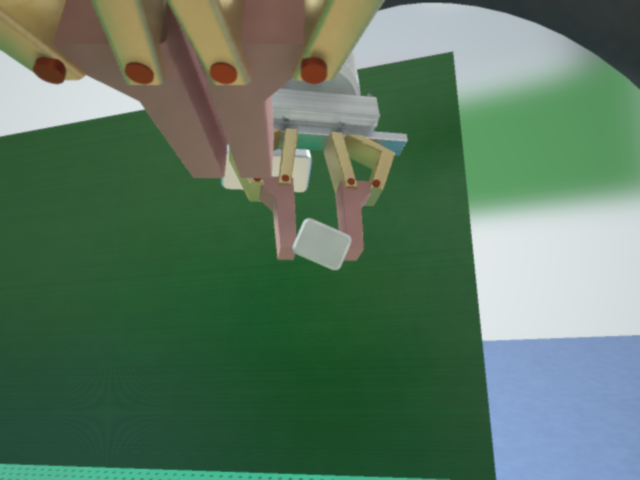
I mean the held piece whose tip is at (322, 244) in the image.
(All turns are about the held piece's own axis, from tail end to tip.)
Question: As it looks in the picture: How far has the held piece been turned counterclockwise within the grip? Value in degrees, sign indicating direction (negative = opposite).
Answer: -22
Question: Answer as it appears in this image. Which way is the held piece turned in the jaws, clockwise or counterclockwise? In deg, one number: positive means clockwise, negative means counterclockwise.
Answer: 22
